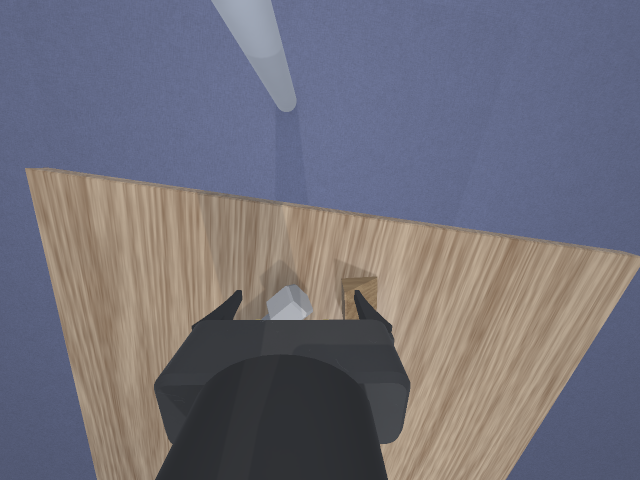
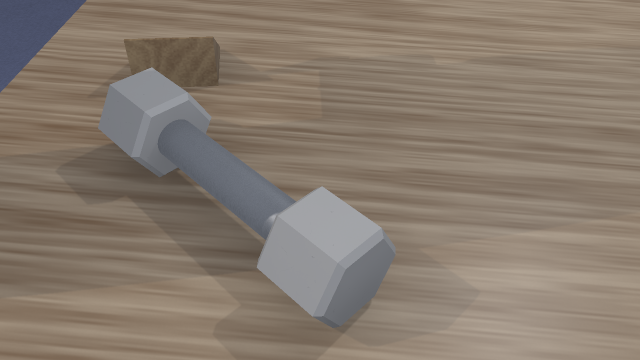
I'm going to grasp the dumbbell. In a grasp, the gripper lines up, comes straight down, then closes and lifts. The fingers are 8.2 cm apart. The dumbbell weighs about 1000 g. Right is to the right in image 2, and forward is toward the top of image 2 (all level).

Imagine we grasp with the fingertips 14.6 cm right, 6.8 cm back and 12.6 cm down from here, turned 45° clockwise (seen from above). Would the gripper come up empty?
No.
